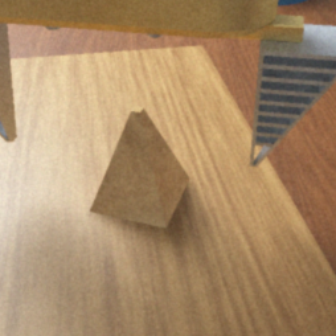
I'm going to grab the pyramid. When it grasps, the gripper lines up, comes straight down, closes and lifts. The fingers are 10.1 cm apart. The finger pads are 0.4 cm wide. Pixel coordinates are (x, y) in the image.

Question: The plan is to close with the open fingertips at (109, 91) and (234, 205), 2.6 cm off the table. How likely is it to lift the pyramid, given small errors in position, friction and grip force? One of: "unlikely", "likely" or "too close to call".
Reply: unlikely
